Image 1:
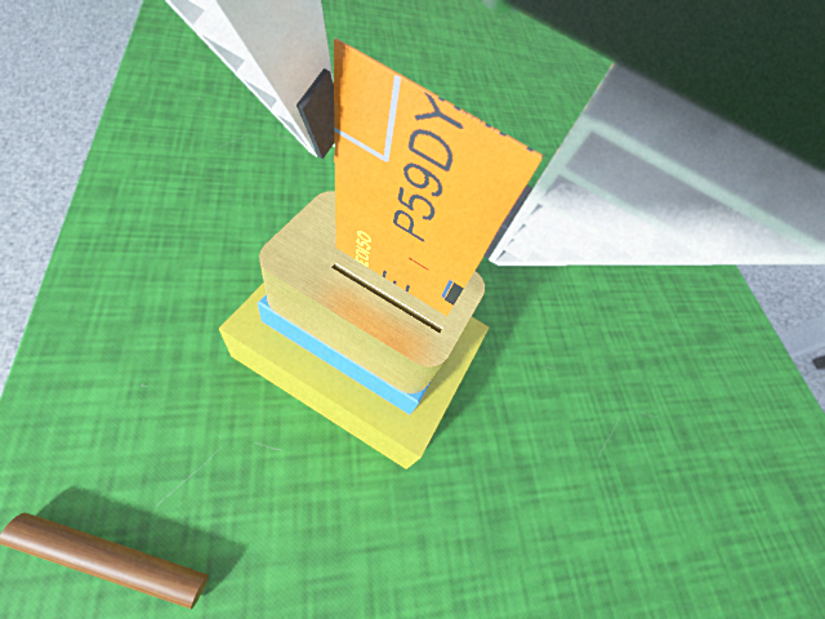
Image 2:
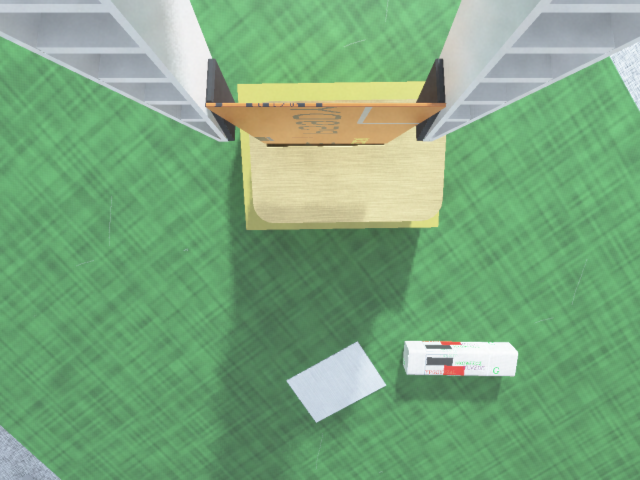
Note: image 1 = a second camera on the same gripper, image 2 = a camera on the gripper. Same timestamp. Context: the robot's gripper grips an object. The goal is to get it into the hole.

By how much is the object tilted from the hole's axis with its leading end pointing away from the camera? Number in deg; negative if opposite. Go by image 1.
5.2

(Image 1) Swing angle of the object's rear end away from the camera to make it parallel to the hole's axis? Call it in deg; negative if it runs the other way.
5.2

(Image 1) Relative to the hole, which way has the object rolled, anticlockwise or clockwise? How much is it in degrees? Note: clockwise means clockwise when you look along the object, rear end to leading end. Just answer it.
Clockwise, 0.8°
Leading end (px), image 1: [391, 281]
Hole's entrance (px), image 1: [386, 297]
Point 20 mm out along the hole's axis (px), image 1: [394, 271]
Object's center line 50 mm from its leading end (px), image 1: [410, 201]
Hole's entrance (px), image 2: [325, 143]
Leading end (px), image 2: [325, 142]
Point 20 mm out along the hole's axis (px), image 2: [325, 143]
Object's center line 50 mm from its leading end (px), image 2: [325, 126]
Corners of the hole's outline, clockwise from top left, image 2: [266, 141], [384, 139], [383, 145], [266, 147]
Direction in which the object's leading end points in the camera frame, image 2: [0.00, -0.14, 0.99]
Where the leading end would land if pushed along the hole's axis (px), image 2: [325, 142]
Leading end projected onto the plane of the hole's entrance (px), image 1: [386, 298]
